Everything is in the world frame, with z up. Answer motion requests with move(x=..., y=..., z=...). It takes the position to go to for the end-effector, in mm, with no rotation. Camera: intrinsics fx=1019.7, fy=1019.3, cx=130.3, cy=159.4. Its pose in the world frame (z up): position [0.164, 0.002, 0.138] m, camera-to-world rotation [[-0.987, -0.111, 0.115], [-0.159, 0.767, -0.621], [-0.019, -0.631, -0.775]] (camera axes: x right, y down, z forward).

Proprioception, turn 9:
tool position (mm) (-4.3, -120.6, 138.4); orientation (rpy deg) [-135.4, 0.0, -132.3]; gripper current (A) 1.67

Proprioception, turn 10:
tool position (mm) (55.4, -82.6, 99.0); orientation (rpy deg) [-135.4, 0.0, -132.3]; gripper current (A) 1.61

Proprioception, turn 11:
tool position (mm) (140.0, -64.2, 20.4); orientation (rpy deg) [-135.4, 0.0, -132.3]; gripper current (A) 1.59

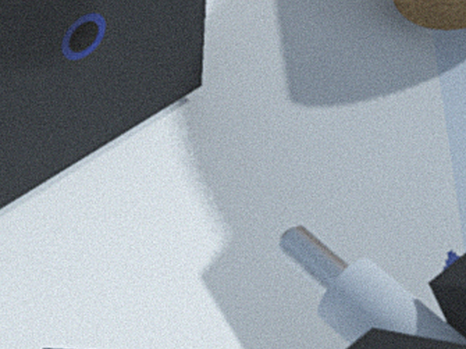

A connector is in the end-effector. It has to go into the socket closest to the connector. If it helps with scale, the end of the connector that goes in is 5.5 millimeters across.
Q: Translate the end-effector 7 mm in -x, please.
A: move(x=133.0, y=-64.2, z=20.4)
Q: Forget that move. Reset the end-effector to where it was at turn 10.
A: move(x=55.4, y=-82.6, z=99.0)
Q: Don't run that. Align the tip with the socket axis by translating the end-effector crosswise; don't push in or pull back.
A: move(x=141.9, y=-62.1, z=29.0)
